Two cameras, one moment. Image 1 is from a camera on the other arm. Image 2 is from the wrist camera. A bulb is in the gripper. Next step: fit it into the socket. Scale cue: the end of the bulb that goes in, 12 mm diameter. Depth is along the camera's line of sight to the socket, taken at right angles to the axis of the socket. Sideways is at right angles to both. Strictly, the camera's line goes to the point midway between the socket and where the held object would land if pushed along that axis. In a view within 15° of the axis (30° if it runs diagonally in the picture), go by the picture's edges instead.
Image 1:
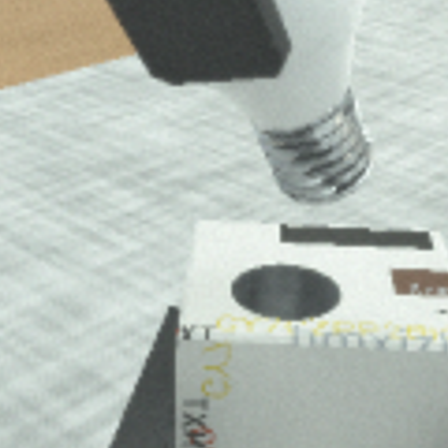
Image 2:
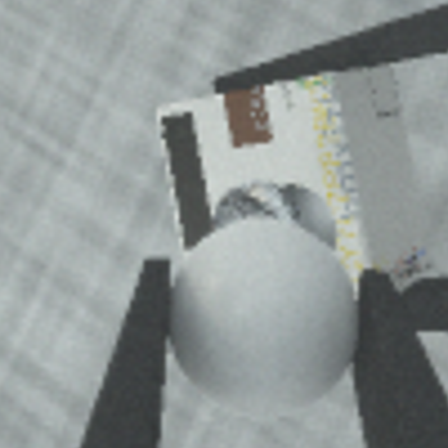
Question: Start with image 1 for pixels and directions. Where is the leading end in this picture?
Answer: (327, 170)
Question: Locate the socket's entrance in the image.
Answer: (286, 291)
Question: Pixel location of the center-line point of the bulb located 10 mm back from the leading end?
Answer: (301, 105)
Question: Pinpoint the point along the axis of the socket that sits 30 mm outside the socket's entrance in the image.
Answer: (297, 54)
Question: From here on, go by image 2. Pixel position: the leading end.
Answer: (256, 219)
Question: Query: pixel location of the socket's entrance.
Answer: (293, 230)
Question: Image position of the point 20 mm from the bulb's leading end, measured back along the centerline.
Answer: (261, 292)
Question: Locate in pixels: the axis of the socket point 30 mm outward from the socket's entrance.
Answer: (211, 268)
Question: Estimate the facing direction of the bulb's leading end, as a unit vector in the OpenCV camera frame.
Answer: [0.03, -0.24, 0.97]
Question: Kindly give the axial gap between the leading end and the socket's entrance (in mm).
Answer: 16.7
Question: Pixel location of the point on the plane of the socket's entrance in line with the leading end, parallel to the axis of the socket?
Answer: (298, 202)
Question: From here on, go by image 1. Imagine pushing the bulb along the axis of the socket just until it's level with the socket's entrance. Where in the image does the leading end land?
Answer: (319, 299)
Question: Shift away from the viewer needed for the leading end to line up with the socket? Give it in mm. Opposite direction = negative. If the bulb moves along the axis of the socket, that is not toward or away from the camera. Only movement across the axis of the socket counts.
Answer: 1.4
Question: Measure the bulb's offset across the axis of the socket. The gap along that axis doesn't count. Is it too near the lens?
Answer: Yes
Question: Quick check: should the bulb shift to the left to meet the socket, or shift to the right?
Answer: It should shift to the left.
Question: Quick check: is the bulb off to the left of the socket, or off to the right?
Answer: It's off to the right.
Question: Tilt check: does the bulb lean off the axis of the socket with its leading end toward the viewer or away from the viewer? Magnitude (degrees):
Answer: 20° away
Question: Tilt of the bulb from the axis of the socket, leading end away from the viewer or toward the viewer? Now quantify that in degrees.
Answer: 20° away
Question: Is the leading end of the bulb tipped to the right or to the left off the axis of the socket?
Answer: Right
